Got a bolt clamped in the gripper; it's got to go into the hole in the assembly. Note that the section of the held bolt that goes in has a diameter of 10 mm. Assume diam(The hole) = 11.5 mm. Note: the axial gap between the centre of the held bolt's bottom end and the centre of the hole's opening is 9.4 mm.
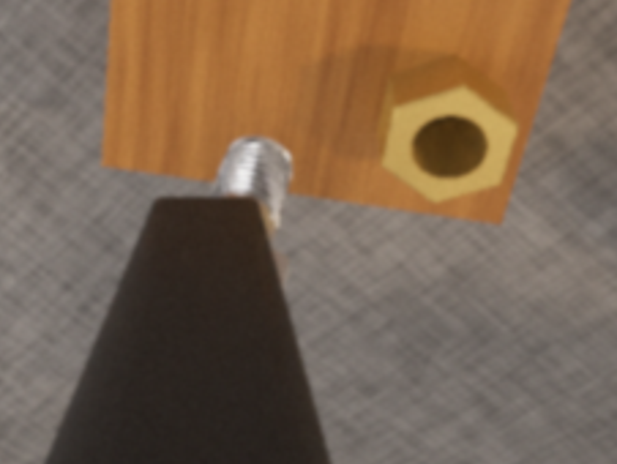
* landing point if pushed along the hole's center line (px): [262, 127]
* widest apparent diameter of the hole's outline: 78 px
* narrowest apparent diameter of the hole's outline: 64 px
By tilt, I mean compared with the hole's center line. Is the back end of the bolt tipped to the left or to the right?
left
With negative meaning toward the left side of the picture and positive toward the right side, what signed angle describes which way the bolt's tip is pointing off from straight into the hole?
+8°
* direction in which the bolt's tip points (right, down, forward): [0.22, -0.45, 0.87]
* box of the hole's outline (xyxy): [410, 114, 488, 179]
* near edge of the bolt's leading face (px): [255, 134]
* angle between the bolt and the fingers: 13°
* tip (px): [259, 162]
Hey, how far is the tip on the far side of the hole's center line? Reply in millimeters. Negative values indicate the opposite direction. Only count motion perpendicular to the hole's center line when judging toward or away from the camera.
-5.2
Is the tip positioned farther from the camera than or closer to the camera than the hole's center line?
closer
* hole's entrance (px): [449, 147]
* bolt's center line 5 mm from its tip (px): [252, 183]
